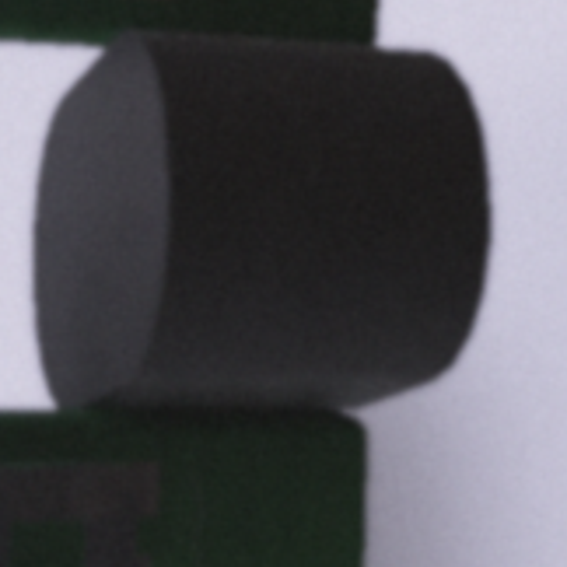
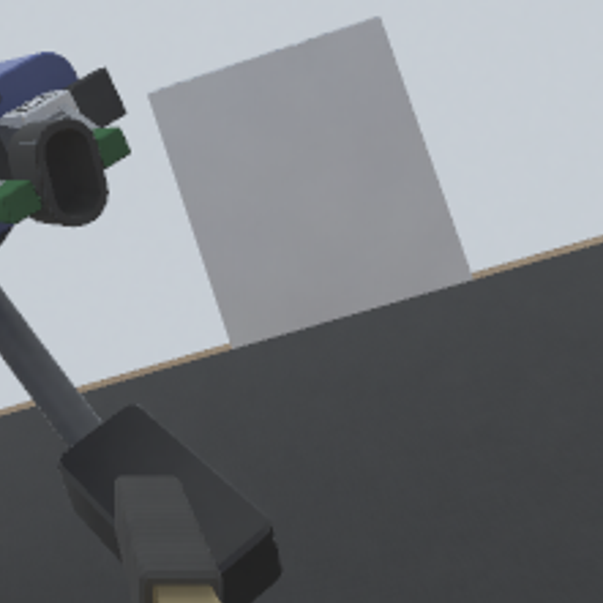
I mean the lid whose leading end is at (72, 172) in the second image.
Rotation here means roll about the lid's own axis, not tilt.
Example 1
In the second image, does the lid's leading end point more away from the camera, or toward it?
Toward
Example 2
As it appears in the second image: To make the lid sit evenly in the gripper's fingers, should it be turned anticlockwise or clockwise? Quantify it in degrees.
Anticlockwise, 13 deg
